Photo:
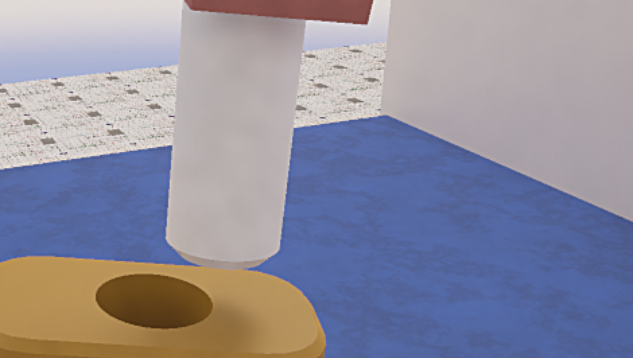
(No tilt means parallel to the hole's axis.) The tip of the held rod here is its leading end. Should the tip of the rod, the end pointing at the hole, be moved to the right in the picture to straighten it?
No
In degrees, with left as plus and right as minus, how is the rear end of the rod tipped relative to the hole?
+2°
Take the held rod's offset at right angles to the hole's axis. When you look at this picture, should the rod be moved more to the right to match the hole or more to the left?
left
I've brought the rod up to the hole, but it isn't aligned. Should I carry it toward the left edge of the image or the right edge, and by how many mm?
The left edge, 7 mm
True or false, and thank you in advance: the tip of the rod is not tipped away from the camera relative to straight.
True
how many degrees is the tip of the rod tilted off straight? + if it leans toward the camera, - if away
+4°
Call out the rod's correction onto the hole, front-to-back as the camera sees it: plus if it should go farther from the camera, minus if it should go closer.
-1 mm
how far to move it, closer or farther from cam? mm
closer, 1 mm
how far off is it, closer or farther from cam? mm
farther, 1 mm
